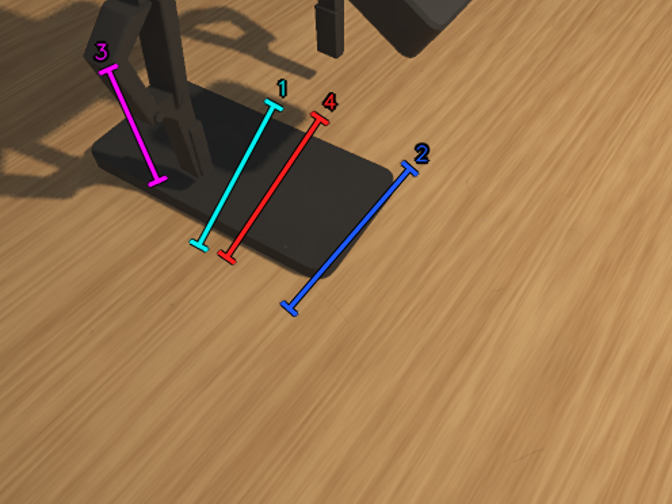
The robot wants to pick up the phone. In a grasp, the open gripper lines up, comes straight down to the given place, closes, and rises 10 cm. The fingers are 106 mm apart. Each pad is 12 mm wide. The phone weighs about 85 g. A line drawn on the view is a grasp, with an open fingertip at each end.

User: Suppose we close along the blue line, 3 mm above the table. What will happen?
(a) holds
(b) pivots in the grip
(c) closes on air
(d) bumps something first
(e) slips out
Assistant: a
